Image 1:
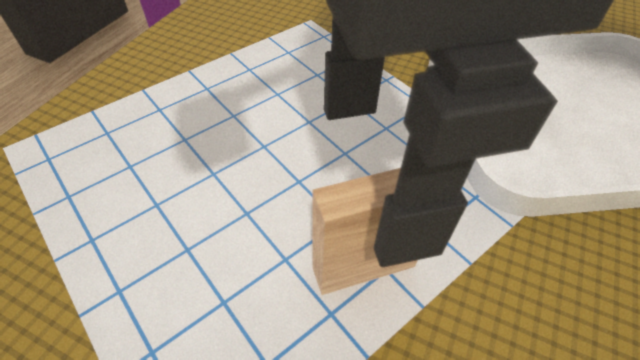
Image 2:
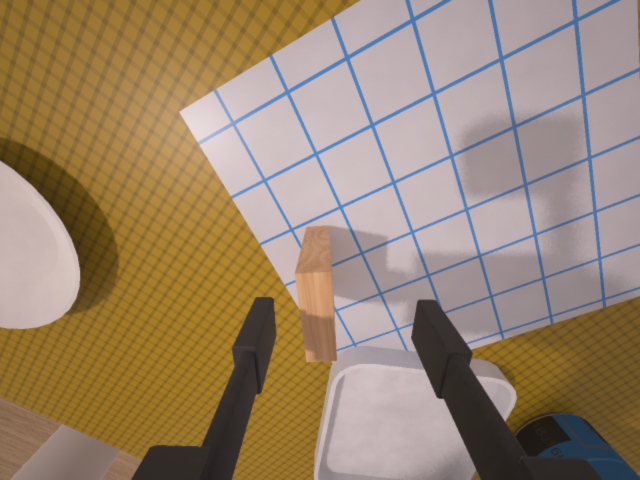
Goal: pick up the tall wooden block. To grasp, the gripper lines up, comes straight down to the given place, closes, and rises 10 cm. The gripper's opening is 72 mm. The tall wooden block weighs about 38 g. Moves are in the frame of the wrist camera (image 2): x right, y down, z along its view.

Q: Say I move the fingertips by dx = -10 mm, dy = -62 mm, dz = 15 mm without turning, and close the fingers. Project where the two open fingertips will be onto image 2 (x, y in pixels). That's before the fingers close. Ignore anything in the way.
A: [263, 203] and [386, 204]

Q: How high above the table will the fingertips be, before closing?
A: 30 mm

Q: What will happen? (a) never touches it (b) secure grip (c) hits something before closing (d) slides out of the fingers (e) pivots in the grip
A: a

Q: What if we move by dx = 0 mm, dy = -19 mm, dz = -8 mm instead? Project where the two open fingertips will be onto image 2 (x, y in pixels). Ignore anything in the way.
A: [272, 283] and [419, 285]

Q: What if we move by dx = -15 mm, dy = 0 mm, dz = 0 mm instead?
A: [246, 317] and [384, 319]

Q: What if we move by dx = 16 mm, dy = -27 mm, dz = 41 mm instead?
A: [308, 259] and [414, 261]

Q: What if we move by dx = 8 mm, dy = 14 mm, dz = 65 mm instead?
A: [300, 308] and [392, 310]

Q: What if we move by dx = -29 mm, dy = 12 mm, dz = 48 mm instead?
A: [247, 312] and [347, 314]
